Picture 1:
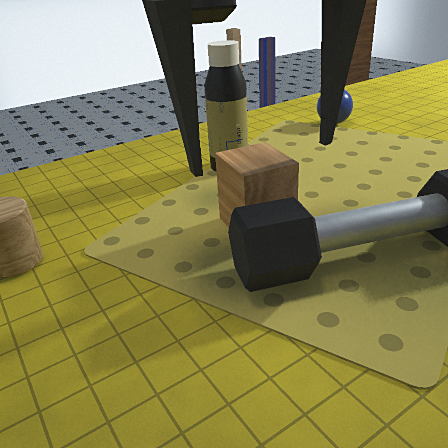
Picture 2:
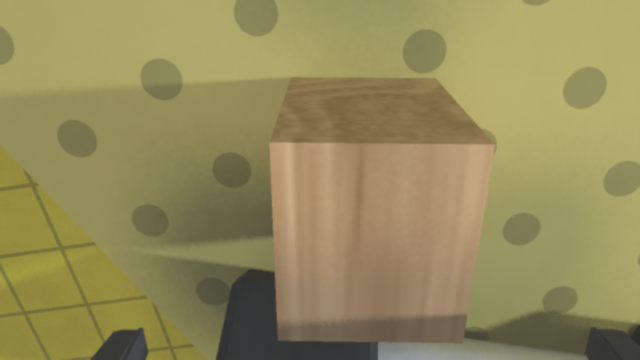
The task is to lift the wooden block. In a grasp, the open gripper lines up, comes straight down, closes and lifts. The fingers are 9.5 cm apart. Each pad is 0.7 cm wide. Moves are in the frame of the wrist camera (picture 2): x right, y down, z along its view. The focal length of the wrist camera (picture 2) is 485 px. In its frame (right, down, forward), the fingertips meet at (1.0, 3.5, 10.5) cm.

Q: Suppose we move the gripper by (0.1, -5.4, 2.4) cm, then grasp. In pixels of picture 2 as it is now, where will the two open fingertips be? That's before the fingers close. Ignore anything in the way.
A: (181, 107) and (540, 103)

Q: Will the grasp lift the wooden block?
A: Yes
